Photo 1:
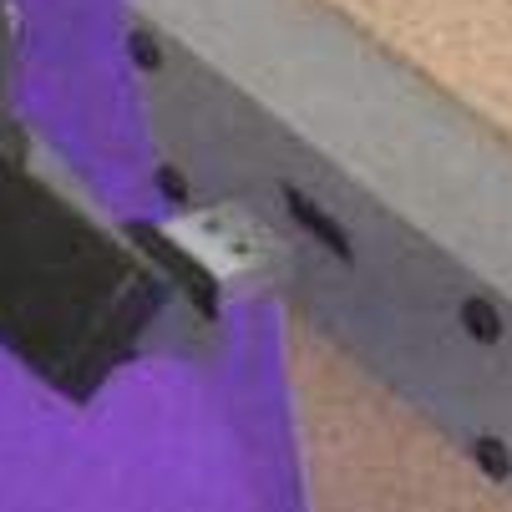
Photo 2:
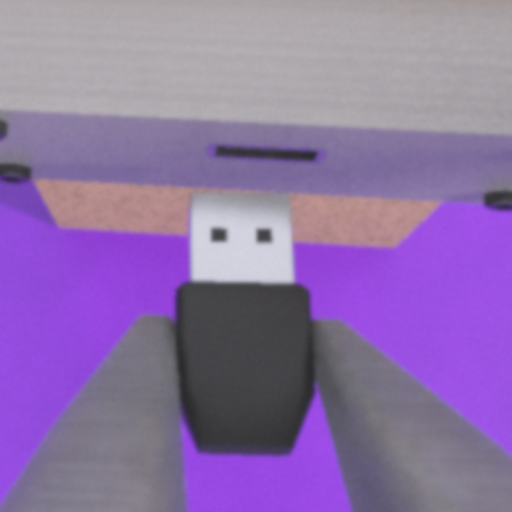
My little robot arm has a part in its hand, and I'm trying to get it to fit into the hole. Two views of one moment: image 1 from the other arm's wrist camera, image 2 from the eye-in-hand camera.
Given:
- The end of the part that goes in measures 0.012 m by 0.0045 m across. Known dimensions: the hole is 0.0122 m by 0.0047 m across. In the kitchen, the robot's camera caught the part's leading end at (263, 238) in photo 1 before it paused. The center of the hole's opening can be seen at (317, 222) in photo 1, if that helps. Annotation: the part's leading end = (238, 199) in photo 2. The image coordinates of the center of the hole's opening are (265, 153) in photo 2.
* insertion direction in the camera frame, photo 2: [0.08, -0.97, 0.22]
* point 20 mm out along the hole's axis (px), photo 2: (258, 316)
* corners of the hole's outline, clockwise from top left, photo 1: (284, 182), (346, 232), (350, 263), (289, 213)
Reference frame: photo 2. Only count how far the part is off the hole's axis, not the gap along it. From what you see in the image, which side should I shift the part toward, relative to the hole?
The right
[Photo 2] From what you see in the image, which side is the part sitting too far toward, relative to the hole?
The left
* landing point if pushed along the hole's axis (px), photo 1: (303, 217)
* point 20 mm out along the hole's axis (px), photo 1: (174, 300)
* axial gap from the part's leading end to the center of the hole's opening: 5.7 mm
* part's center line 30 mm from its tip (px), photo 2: (244, 446)
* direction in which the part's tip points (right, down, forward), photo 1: [0.72, -0.36, 0.60]
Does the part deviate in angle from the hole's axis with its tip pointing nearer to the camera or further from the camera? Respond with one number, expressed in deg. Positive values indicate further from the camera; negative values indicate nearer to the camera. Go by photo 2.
11
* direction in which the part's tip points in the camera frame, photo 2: [0.04, -0.91, 0.41]
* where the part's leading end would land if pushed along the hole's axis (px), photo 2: (240, 154)
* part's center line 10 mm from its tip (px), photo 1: (194, 265)
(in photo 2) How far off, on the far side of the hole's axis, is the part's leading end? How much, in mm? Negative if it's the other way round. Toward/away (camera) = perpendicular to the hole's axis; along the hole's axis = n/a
0.8
